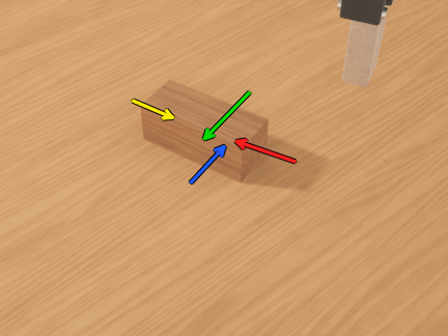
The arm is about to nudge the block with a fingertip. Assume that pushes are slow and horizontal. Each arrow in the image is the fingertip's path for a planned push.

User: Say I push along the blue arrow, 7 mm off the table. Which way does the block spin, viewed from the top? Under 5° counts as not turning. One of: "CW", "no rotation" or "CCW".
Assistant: CCW
